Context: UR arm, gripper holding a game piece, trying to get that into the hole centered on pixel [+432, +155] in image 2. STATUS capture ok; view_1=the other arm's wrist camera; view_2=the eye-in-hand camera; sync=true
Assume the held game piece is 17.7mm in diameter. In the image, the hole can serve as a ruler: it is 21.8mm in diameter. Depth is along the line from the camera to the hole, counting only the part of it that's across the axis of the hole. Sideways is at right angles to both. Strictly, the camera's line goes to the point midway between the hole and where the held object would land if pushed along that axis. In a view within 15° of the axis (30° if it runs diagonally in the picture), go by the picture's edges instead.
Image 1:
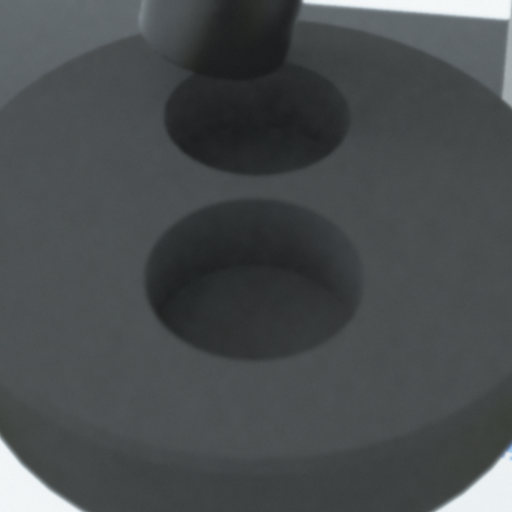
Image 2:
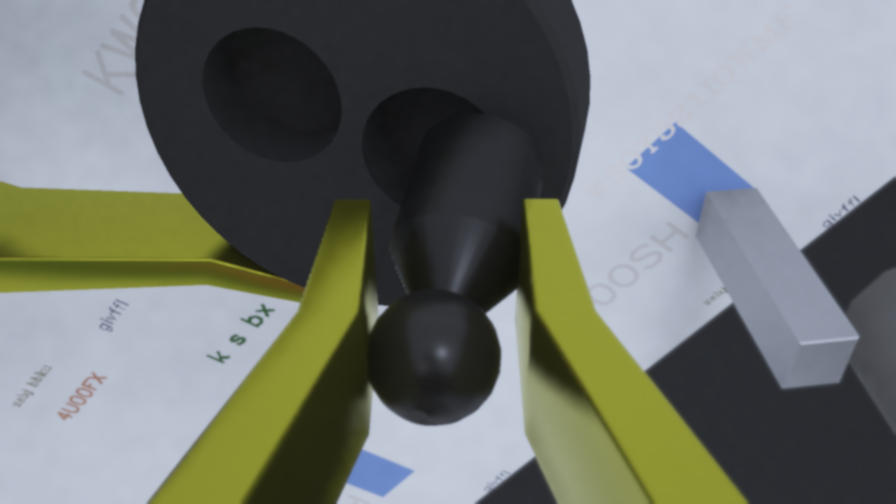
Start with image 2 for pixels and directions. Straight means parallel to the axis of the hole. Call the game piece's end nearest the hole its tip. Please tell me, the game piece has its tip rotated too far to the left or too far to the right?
Too far to the left.
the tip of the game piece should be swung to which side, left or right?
right
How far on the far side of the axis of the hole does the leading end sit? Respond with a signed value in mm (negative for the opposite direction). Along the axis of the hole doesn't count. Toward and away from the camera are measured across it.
-5.9
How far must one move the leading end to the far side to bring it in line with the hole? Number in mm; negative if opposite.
+5.9
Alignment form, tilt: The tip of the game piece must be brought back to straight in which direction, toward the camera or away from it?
The tip must be brought back 13° away from the camera.
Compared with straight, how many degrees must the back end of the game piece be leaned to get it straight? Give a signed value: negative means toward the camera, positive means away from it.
-13°
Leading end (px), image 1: [212, 40]
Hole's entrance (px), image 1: [257, 113]
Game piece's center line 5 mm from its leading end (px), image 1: [222, 1]
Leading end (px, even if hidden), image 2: [482, 159]
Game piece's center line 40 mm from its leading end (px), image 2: [420, 408]
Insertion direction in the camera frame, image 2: [0.22, -0.57, 0.79]
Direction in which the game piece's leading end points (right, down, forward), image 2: [0.19, -0.76, 0.62]
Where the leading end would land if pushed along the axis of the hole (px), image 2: [488, 142]
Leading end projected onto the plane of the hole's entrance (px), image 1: [214, 75]
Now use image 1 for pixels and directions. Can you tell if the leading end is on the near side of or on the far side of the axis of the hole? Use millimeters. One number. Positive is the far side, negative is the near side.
+7.4
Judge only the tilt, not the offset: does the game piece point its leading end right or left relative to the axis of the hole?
Left
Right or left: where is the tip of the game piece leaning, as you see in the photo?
left
